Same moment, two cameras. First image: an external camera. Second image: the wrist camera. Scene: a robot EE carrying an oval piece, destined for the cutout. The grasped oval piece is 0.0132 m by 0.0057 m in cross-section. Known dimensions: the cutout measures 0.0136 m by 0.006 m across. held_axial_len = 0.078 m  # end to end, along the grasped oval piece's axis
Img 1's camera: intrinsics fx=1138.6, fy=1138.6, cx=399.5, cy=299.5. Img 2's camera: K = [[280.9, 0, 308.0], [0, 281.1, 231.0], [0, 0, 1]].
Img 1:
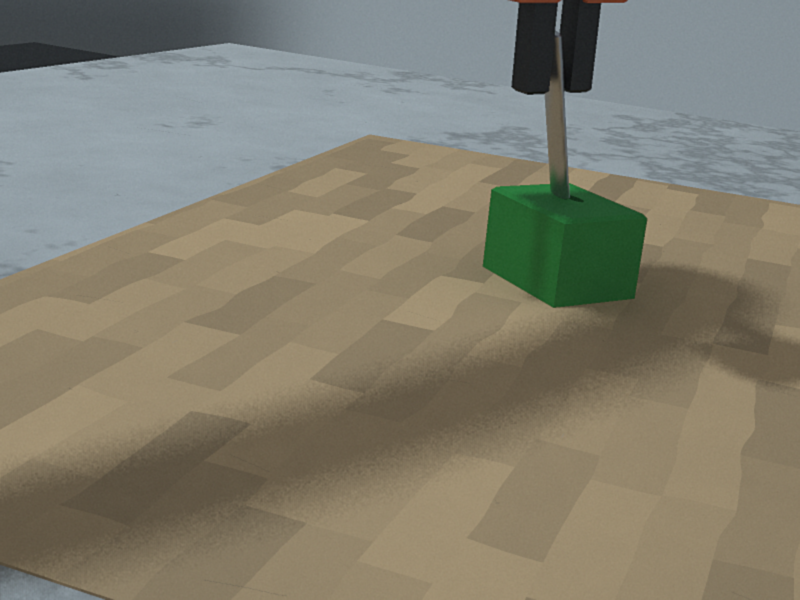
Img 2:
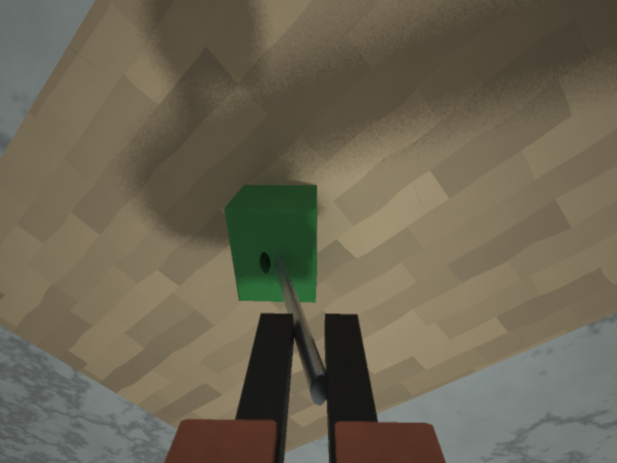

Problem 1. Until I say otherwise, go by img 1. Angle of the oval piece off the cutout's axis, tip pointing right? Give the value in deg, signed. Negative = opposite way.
9
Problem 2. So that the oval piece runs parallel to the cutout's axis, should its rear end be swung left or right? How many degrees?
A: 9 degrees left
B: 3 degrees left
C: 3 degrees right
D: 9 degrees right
D
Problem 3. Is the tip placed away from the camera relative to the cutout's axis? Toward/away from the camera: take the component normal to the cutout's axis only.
no
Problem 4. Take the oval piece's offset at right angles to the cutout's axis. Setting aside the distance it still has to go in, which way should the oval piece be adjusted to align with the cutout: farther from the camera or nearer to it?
Farther
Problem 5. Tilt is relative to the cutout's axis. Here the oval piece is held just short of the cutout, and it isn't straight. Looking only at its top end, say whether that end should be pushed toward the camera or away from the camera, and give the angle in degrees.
Away from the camera, 15°
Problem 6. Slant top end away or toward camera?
away
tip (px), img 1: (560, 194)
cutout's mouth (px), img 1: (574, 198)
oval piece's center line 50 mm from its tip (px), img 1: (554, 93)
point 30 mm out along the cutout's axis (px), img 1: (582, 134)
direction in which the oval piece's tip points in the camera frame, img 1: [0.13, 0.83, 0.54]
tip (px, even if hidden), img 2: (279, 265)
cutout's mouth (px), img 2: (265, 262)
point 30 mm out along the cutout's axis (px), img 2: (252, 300)
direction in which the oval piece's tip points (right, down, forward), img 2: [-0.24, -0.34, 0.91]
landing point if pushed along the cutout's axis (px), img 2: (280, 263)
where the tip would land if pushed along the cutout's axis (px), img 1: (559, 199)
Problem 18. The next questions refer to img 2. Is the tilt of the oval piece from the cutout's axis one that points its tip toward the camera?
no
